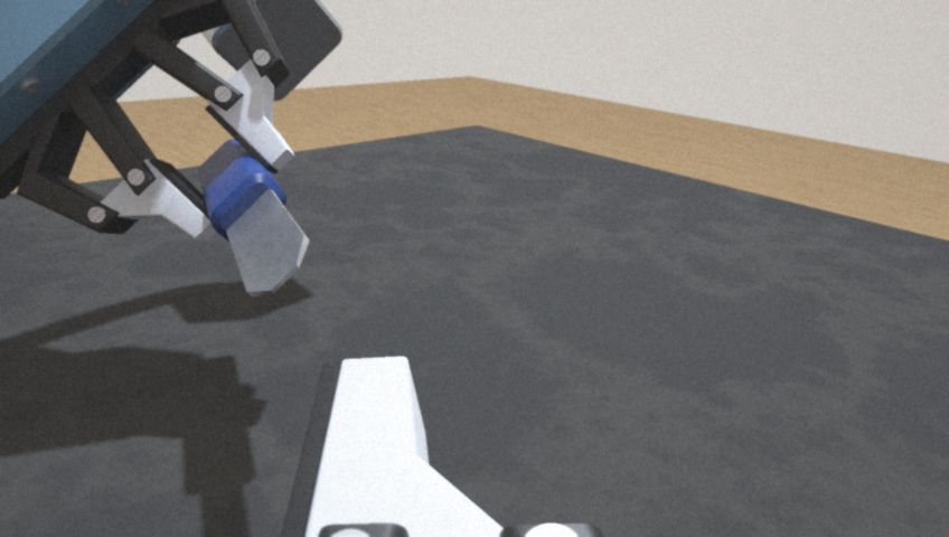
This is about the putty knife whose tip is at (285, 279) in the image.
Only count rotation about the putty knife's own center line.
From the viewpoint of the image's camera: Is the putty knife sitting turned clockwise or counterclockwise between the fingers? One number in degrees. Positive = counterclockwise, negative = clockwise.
0

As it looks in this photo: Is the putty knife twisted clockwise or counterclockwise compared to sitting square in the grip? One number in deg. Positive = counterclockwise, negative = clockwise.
0
